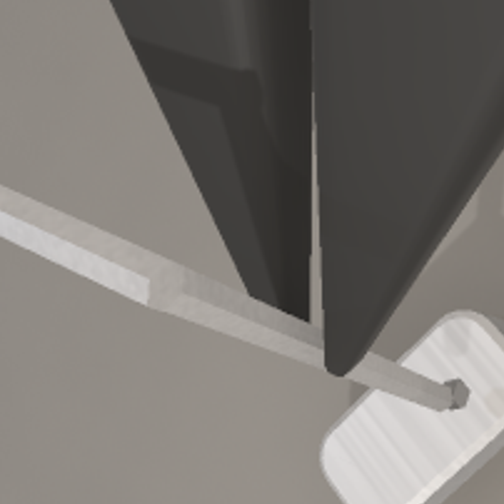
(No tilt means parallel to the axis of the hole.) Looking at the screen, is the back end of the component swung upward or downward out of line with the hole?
upward
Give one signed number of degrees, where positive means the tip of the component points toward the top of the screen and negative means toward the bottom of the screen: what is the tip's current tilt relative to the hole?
-6
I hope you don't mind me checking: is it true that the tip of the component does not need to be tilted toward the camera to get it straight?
No
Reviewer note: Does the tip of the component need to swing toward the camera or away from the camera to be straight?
The tip needs to swing 6° toward the camera.
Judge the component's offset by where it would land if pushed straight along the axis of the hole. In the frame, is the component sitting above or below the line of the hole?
Below
